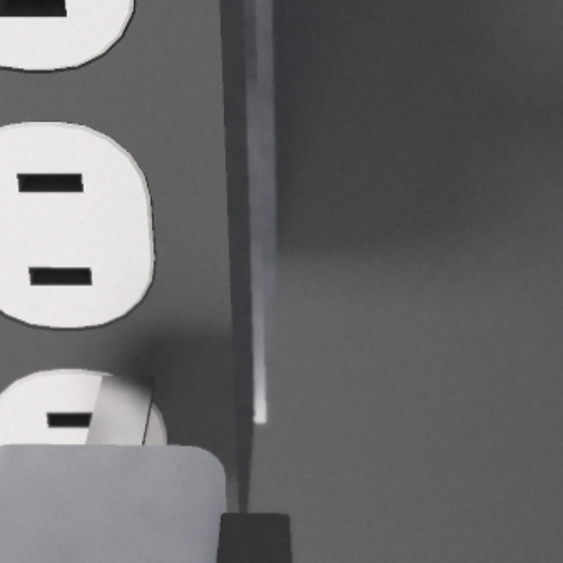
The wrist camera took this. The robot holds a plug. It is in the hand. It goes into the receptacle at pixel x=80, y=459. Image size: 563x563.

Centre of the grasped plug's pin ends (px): (132, 420)
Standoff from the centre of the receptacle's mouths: 3.3 mm
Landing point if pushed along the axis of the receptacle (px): (136, 402)
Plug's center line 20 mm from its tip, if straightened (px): (106, 546)

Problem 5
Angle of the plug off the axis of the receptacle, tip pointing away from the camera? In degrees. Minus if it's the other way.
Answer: 0

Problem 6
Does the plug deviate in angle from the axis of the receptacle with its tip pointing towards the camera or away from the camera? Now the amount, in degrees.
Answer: 0°

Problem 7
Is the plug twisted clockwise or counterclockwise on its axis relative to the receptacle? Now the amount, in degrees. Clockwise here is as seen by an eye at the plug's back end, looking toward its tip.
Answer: Clockwise, 1°

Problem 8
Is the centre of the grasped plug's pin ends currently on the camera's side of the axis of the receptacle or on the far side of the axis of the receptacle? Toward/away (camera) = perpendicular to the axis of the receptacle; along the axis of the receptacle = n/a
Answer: Camera's side
